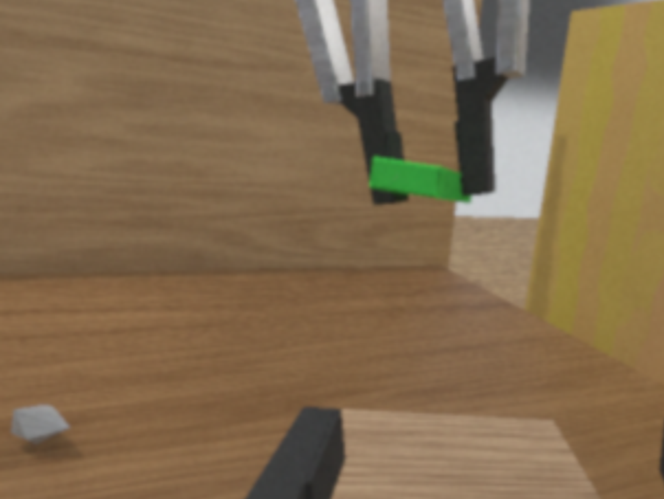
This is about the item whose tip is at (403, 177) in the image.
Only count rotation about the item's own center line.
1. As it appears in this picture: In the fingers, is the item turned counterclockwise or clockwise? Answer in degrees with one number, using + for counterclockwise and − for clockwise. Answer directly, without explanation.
-14
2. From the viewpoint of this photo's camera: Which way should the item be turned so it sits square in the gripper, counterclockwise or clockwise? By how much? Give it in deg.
14° counterclockwise
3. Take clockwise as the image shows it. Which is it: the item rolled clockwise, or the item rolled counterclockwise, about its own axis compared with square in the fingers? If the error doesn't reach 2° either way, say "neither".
clockwise
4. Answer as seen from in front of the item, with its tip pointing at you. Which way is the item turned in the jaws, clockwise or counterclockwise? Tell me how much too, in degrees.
14° clockwise
